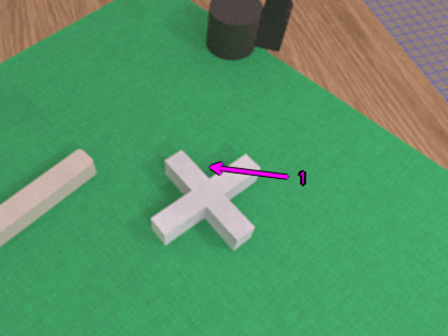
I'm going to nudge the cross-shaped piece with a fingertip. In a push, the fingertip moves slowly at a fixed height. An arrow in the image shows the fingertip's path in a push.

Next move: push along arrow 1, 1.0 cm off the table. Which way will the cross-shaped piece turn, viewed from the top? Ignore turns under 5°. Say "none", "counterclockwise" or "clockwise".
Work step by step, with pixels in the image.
The push goes from (286, 176) to (211, 167).
In the image, it goes mostly left.
The center of mass is at (206, 198).
The push's line passes above the center of mass.
Pushing left, above the center of mass, turns it counterclockwise.
Answer: counterclockwise
